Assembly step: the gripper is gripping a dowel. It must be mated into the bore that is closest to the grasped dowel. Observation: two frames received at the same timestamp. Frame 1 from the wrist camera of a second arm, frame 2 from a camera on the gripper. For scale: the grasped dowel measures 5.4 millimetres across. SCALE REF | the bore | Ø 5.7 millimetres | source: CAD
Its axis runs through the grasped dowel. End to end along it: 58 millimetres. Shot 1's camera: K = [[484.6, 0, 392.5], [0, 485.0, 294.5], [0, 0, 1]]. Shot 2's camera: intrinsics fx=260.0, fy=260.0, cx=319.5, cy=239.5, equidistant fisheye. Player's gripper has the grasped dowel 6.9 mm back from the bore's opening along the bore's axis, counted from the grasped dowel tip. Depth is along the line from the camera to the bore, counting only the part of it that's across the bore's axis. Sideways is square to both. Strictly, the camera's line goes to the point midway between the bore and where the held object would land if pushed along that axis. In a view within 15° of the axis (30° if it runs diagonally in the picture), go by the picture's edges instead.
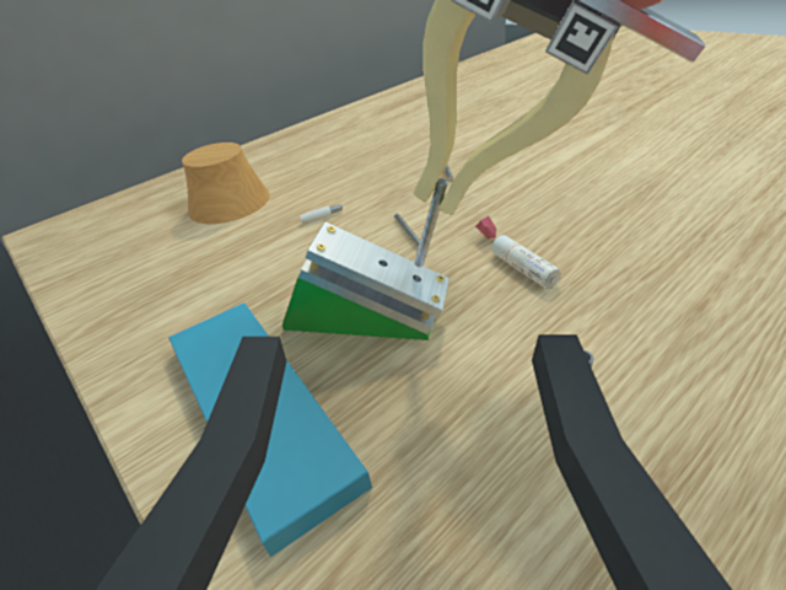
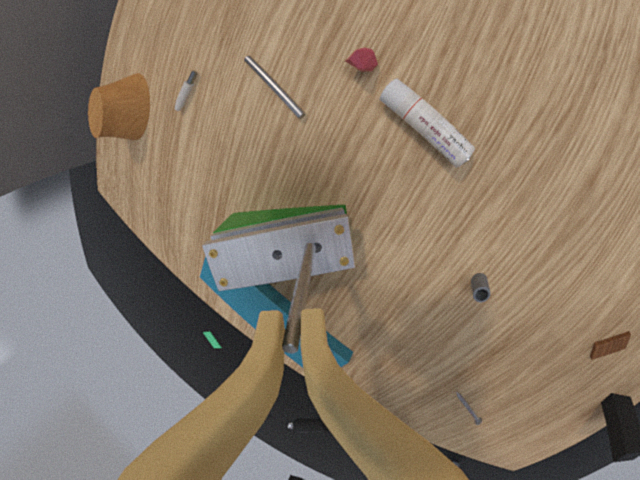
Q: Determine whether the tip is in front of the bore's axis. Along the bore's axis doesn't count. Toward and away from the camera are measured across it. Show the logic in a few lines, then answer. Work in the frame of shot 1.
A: Shot 1: tip at (418, 263), bore at (417, 278)
Shot 2: tip at (310, 247), bore at (316, 247)
Let g be the gap along the axis, d the offset away from shot 1's camera, and s the offset to the right in shot 1
s ≈ -3.1 mm
In shot 1 it looks 7.5 mm out along the axis: 0.79 g + 0.62 d = 7.5
In shot 2 it looks -0.6 mm out along the axis: 0.38 g - 0.92 d + 0.05 s = -0.6
Solving: g = 6.9 mm, d = 3.3 mm
Answer: no

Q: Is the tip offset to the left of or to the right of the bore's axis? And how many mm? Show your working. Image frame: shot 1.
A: Tip at (418, 263), bore at (417, 278)
Gap along the axis ≈ 6.9 mm
Pushed straight in, it lands at (413, 272)
Its miss has a component of 5.6 px to the left
Scale that way ≈ 1.78 px/mm
Offset = 5.6 / 1.78 = 3.1 mm
Answer: left, 3.1 mm

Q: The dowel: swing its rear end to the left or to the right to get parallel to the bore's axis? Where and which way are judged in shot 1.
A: right

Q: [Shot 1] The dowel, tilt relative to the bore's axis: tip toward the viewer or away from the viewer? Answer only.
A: away
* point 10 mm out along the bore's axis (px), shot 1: (424, 265)
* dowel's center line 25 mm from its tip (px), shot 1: (427, 232)
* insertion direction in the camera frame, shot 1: [-0.35, 0.66, 0.66]
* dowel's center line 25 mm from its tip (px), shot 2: (303, 281)
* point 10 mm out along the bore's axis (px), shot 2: (317, 255)
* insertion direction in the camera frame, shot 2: [-0.05, -0.35, 0.94]
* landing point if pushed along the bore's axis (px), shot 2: (309, 242)
